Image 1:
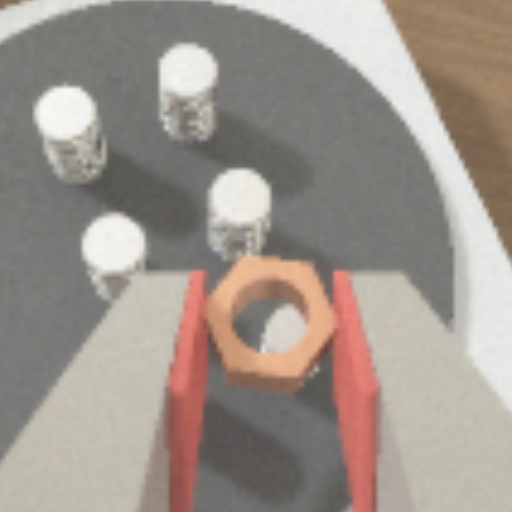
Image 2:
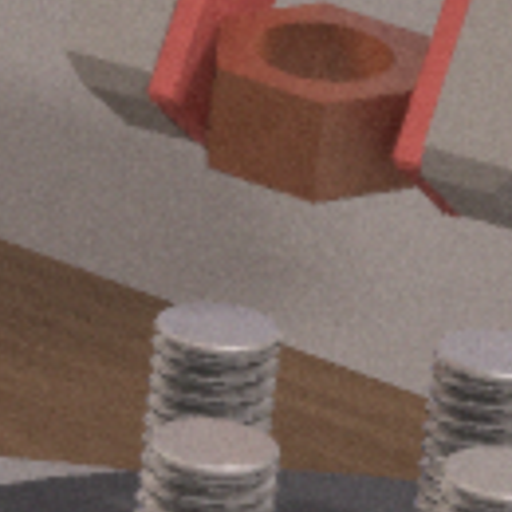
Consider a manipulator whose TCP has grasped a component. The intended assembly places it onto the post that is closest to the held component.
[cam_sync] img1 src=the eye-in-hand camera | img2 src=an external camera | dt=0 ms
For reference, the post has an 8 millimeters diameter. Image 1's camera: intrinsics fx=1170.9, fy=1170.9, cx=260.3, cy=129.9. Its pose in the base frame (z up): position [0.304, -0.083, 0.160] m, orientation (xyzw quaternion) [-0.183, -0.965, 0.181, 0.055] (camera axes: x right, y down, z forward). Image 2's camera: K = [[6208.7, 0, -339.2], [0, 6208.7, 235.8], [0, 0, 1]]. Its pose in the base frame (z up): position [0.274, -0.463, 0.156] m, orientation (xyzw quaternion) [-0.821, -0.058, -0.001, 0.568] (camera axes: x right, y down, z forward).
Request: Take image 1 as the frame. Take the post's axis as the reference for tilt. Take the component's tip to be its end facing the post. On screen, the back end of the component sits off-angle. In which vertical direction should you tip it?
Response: Down
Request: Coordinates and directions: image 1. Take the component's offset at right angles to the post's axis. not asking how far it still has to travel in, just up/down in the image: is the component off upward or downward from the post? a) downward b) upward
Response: a
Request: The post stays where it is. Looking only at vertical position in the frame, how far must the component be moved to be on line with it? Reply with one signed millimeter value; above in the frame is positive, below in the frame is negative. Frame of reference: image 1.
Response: +2.4 mm
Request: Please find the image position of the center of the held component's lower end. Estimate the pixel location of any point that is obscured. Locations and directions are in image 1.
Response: (269, 334)
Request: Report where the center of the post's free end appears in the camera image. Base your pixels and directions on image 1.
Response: (297, 334)
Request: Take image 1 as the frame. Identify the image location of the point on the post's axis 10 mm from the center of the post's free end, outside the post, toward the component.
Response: (303, 316)
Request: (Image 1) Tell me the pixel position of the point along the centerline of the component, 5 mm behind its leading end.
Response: (269, 320)
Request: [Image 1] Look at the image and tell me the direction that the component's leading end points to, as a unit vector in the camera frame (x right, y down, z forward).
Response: [0.00, 0.45, 0.89]
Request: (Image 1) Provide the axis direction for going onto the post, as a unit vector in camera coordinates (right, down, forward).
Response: [-0.04, 0.37, 0.93]
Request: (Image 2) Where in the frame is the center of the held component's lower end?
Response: (312, 153)
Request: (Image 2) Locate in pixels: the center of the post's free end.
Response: (218, 323)
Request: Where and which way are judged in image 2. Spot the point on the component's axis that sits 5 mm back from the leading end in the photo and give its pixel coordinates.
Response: (321, 78)
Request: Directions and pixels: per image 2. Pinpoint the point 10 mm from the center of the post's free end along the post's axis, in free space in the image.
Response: (235, 171)
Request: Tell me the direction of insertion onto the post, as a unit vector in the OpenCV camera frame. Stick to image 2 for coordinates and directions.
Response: [-0.07, 0.93, 0.36]
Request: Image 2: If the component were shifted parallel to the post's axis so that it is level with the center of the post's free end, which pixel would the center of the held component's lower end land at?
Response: (292, 326)
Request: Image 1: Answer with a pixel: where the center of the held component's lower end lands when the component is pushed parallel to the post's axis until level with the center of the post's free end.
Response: (265, 353)
